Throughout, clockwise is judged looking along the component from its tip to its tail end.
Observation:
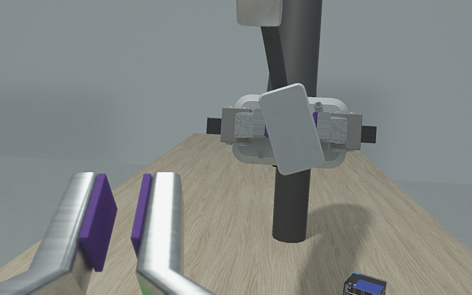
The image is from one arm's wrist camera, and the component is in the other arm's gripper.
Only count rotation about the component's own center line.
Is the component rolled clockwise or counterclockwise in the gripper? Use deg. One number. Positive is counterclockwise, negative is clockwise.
19.3

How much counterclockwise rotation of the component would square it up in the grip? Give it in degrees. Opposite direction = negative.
-19.3
